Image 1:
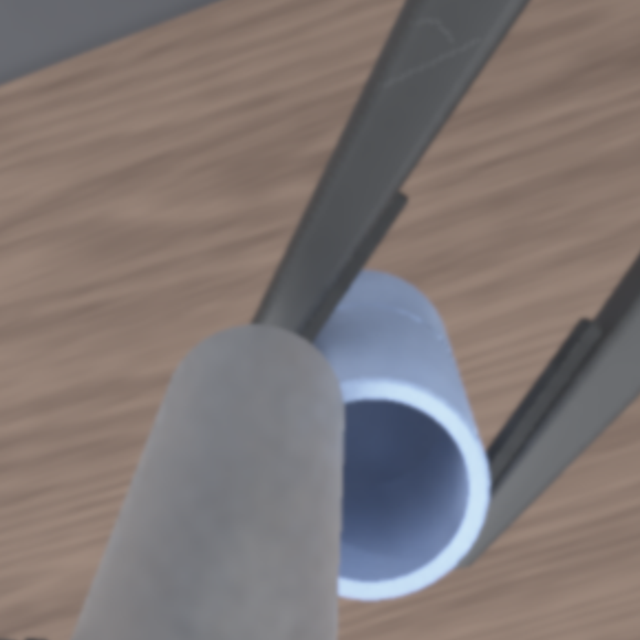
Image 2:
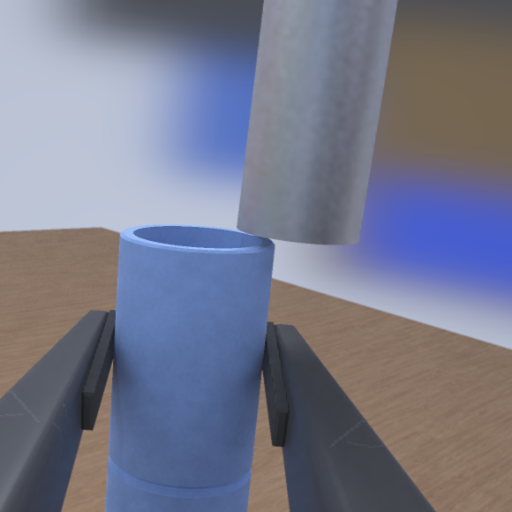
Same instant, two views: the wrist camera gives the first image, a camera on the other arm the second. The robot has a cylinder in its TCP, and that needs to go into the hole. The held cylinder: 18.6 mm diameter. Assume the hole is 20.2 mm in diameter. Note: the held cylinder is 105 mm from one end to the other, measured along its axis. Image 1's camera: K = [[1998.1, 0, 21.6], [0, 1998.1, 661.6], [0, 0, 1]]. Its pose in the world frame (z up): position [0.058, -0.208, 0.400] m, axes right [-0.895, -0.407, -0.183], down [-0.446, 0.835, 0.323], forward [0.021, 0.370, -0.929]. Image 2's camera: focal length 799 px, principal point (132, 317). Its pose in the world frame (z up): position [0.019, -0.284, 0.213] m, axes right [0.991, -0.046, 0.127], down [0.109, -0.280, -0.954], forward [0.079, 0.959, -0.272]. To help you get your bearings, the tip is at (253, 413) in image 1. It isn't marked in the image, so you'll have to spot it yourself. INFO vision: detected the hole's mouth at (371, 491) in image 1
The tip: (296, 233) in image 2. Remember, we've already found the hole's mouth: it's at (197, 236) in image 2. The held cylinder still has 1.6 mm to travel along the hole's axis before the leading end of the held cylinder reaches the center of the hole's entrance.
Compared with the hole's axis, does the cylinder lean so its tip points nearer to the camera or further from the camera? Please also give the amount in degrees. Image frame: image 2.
1° nearer
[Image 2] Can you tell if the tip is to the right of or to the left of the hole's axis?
Right
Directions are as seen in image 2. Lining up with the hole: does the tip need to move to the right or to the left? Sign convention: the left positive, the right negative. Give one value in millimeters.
15.2
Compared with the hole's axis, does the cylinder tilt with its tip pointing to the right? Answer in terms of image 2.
No
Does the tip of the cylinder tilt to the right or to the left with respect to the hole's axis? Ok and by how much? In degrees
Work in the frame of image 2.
2° left
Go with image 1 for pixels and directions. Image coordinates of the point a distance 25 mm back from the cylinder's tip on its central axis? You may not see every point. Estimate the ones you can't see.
(240, 479)
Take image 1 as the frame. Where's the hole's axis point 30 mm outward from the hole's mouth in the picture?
(383, 586)
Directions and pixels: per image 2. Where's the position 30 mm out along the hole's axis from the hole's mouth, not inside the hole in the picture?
(213, 34)
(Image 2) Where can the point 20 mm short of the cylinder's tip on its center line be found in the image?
(315, 99)
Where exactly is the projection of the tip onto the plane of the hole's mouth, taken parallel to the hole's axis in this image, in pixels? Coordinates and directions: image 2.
(295, 243)
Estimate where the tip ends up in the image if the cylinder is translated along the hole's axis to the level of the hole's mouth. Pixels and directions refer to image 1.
(254, 409)
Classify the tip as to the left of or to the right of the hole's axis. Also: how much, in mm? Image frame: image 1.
12.0 mm left
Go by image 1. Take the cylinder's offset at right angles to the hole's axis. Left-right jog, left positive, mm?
-12.0 mm
